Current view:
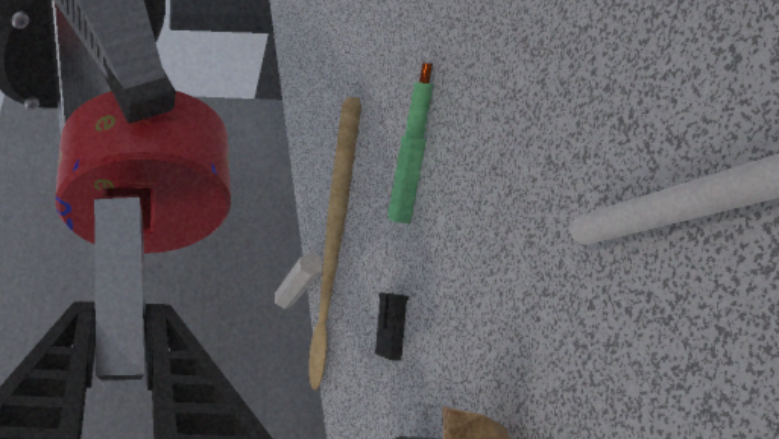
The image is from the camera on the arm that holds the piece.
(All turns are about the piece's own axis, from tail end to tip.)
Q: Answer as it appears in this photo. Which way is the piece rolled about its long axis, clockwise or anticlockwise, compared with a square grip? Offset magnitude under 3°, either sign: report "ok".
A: anticlockwise
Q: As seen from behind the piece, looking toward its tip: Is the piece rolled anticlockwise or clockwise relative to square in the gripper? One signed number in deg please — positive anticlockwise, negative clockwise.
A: 5
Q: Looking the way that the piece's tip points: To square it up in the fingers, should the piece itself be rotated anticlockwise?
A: no
